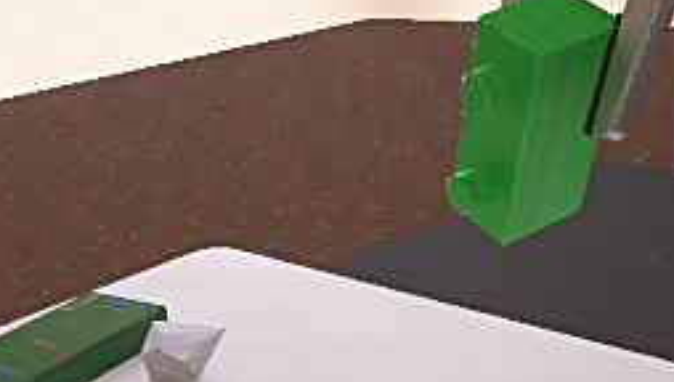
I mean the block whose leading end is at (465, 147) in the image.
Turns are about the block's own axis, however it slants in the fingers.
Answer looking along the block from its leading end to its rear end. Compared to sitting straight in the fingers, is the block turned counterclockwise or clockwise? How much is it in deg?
clockwise, 28°

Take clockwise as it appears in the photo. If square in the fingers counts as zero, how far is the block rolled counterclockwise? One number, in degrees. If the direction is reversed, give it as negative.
-28

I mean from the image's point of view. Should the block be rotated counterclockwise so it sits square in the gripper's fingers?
yes

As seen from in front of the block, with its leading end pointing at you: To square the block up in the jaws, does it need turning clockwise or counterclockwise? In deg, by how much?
counterclockwise, 28°
